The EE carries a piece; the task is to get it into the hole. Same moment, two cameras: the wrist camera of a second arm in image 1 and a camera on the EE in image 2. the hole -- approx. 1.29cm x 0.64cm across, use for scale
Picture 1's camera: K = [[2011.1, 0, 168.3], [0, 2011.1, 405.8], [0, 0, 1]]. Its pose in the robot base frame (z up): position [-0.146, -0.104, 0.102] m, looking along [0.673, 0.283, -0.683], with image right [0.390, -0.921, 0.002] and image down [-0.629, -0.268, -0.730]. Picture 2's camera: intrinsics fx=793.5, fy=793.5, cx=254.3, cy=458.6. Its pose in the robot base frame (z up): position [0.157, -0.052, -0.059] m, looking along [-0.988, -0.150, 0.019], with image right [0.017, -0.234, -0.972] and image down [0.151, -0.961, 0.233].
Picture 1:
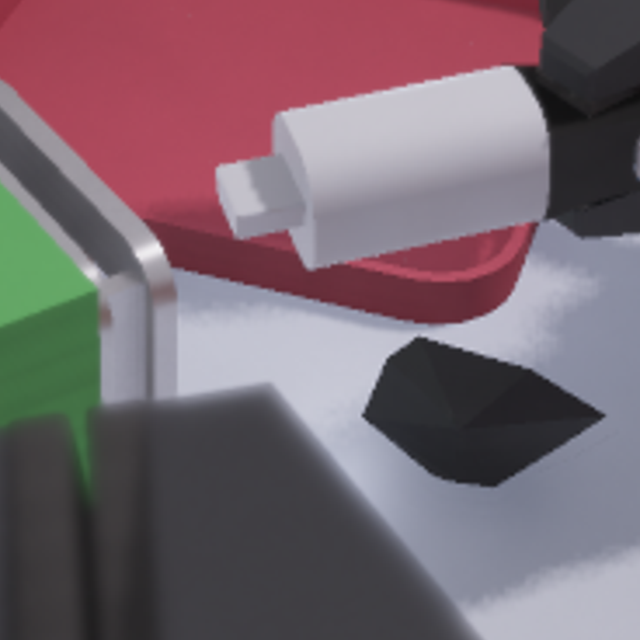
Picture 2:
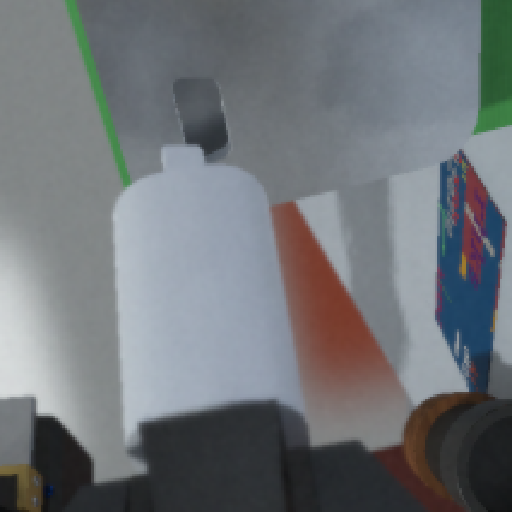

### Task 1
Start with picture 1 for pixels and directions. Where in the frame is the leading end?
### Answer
(226, 205)
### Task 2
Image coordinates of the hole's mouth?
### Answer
(116, 272)
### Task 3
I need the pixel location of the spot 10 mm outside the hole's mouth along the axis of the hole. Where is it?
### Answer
(182, 246)
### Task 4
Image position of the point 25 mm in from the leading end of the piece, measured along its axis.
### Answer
(409, 166)
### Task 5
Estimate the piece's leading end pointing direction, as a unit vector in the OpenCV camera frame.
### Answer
[-0.97, 0.22, -0.12]
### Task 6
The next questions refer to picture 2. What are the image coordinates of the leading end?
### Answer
(189, 176)
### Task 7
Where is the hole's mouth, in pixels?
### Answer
(203, 122)
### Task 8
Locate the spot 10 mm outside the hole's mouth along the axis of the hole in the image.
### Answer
(211, 150)
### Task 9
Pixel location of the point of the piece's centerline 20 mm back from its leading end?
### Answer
(203, 298)
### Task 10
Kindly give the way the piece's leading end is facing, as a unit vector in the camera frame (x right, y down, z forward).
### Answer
[-0.12, -0.88, 0.47]
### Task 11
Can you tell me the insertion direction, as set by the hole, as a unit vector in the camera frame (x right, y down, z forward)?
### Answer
[-0.15, -0.68, 0.72]
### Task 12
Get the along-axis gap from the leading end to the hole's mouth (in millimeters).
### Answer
17.0
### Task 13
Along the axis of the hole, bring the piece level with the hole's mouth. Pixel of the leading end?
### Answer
(178, 126)
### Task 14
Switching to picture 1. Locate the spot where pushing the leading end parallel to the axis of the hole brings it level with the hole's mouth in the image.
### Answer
(114, 248)
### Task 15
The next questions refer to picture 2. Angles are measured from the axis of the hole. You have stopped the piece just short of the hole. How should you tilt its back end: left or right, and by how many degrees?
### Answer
Right, 4°
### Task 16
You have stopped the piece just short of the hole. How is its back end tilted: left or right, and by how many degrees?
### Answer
Left, 4°
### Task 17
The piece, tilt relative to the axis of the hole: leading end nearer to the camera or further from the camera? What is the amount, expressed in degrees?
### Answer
18° nearer
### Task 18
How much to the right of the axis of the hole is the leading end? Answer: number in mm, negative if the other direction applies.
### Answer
-3.6
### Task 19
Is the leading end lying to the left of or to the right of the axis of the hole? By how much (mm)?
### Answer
3.6 mm left
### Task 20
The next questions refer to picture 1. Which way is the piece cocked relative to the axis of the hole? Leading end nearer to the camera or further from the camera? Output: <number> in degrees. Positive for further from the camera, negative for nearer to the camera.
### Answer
16
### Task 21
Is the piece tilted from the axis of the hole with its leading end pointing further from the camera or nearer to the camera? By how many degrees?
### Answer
16° further
